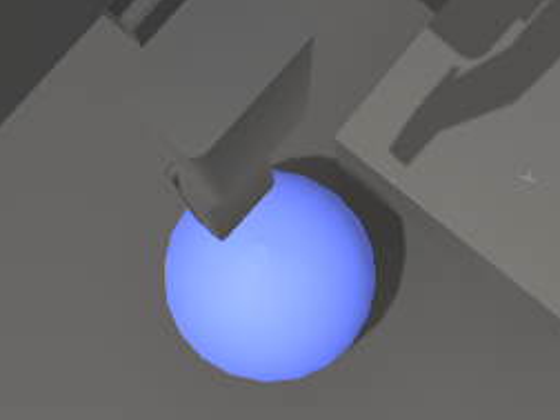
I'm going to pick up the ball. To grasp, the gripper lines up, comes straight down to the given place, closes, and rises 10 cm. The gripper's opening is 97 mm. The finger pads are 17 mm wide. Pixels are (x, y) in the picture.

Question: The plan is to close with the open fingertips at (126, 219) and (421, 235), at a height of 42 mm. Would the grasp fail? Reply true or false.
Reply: false
